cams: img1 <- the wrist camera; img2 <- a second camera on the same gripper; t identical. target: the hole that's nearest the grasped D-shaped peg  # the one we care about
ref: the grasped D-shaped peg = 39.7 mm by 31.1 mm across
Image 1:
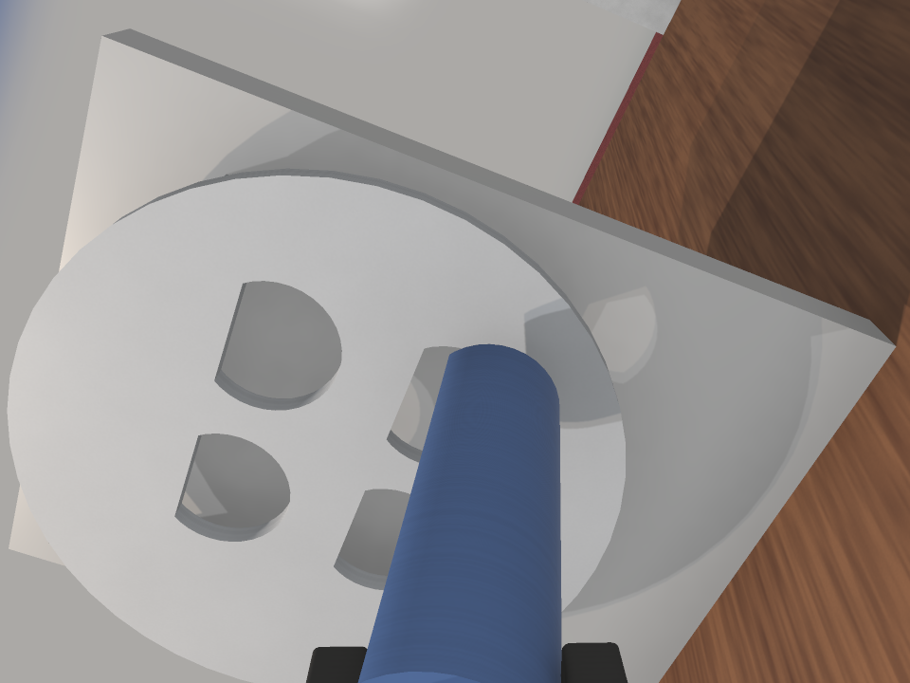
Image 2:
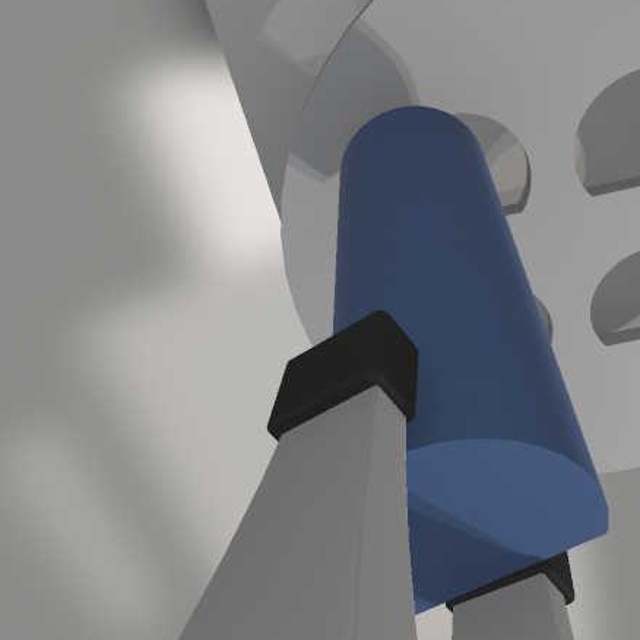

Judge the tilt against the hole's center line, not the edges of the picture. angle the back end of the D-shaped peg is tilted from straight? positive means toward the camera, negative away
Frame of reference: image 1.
+2°

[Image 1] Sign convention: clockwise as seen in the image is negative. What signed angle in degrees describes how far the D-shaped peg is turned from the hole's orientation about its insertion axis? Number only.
22

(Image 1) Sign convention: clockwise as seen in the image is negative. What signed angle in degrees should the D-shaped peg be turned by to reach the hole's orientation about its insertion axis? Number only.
-22

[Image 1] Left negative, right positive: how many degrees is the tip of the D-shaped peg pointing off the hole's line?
5°

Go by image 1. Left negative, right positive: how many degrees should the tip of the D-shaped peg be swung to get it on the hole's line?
-5°

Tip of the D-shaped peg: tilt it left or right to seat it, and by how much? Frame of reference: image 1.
Left by 5°

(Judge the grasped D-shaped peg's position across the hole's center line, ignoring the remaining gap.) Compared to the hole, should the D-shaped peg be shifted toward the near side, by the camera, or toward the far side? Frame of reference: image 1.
Toward the far side, 8 mm.

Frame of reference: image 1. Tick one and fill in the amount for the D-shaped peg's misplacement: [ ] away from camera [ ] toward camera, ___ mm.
Toward camera, 8 mm

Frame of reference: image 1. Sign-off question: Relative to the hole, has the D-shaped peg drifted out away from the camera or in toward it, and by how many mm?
In toward the camera, 8 mm

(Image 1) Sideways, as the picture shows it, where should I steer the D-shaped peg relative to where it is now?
Further left

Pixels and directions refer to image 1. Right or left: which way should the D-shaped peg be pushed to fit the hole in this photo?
It should be pushed to the left.
